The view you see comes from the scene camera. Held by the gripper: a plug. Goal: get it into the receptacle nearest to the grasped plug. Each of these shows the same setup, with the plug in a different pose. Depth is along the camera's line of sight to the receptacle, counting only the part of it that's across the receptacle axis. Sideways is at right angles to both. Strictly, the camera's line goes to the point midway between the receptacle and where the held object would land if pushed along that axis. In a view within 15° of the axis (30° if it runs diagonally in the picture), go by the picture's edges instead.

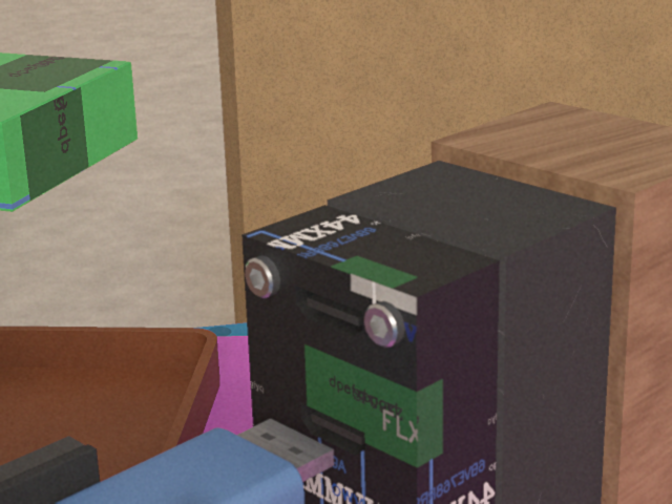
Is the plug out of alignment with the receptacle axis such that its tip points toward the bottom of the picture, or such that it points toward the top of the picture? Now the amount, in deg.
0.0 degrees
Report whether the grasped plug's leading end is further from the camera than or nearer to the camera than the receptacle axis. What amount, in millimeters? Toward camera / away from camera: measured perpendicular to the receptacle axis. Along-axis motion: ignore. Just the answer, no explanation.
0.0 mm
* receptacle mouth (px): (332, 430)
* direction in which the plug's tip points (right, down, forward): [0.71, -0.28, 0.64]
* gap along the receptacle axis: 6.4 mm

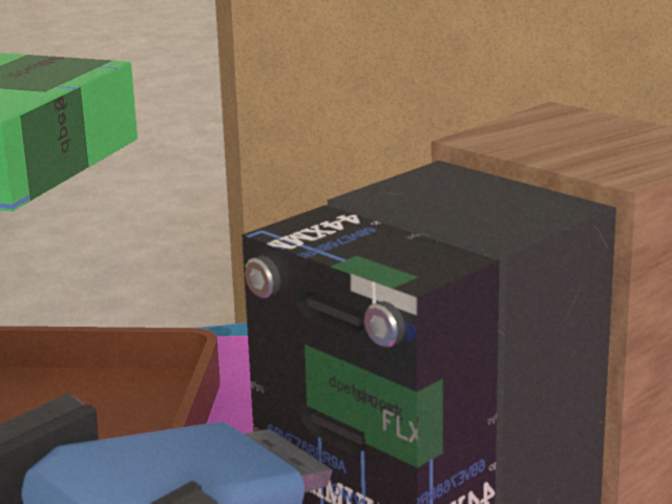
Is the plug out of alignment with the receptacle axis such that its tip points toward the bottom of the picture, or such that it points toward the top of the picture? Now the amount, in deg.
down, 11.5 degrees
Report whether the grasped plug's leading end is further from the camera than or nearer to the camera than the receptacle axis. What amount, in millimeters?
further, 1.6 mm
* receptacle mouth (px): (332, 430)
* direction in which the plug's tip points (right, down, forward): [0.67, -0.02, 0.75]
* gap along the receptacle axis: 7.4 mm

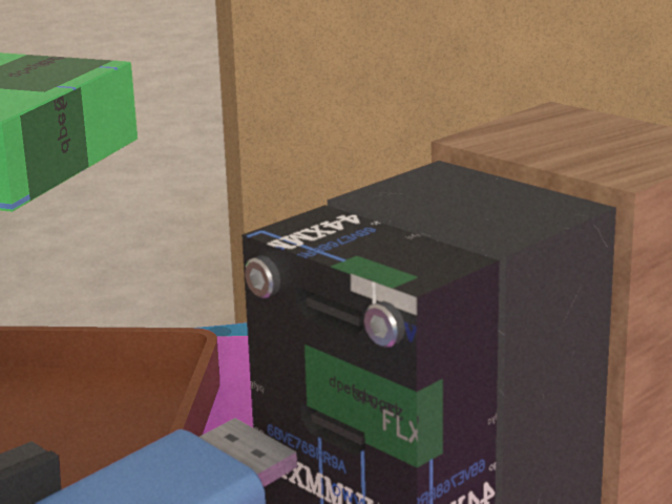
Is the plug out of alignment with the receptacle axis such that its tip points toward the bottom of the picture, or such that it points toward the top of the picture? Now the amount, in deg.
up, 2.1 degrees
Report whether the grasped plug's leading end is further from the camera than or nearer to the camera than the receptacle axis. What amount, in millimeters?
further, 1.9 mm
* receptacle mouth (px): (332, 430)
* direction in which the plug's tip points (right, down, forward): [0.72, -0.33, 0.62]
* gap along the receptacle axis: 11.0 mm

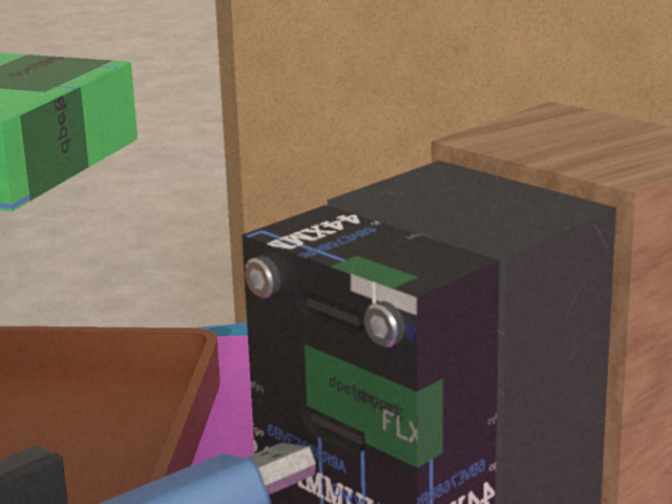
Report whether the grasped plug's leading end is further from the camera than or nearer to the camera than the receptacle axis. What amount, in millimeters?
nearer, 2.4 mm
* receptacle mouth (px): (332, 430)
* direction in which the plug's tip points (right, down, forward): [0.88, -0.32, 0.34]
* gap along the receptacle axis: 9.3 mm

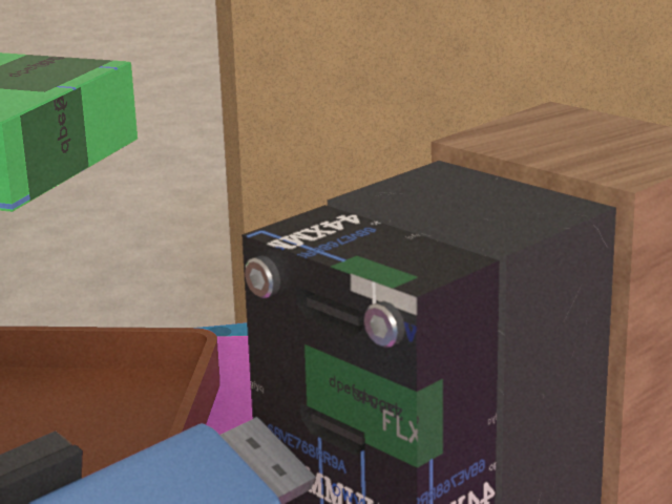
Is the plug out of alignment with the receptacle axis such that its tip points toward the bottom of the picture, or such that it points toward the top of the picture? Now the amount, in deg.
0.0 degrees
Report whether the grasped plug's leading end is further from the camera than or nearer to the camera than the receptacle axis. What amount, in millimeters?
further, 2.3 mm
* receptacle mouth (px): (332, 430)
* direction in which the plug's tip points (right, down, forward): [0.71, -0.28, 0.64]
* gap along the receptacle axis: 8.8 mm

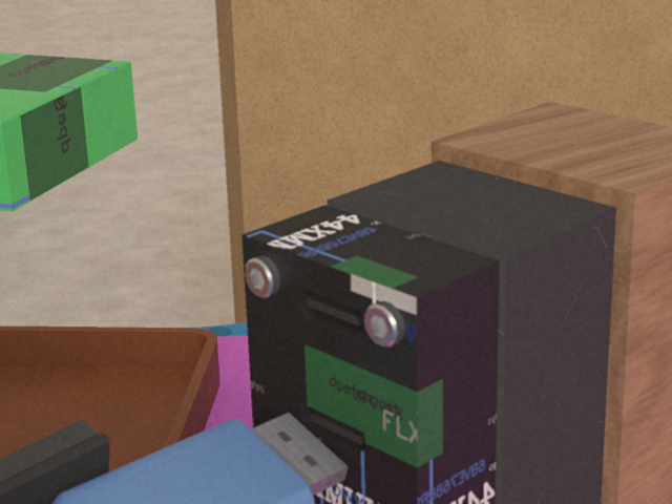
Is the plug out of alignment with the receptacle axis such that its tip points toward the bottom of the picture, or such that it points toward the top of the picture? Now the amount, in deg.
down, 1.5 degrees
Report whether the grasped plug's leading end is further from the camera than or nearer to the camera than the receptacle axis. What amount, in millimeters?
nearer, 1.4 mm
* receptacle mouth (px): (332, 430)
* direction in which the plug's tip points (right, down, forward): [0.74, -0.27, 0.62]
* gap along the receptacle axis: 5.4 mm

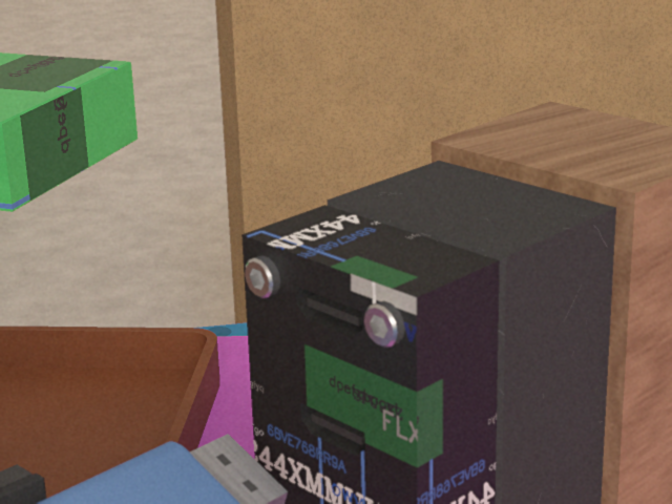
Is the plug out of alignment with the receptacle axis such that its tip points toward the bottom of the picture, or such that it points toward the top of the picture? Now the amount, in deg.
0.0 degrees
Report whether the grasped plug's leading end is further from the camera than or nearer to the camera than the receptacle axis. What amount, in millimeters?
further, 3.0 mm
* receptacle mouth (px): (332, 430)
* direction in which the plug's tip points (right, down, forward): [0.71, -0.28, 0.64]
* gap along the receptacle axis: 14.2 mm

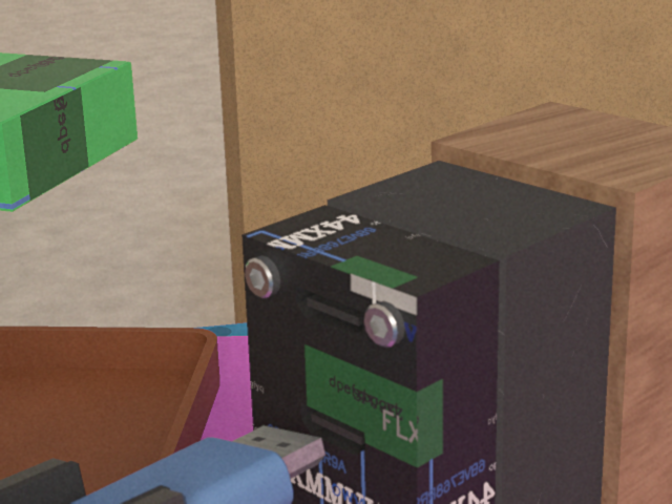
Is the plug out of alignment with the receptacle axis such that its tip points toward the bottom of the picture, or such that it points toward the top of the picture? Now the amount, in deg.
up, 0.3 degrees
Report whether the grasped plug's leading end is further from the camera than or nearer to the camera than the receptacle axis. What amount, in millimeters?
nearer, 2.8 mm
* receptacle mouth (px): (332, 430)
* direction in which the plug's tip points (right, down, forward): [0.74, -0.30, 0.61]
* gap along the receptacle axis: 9.4 mm
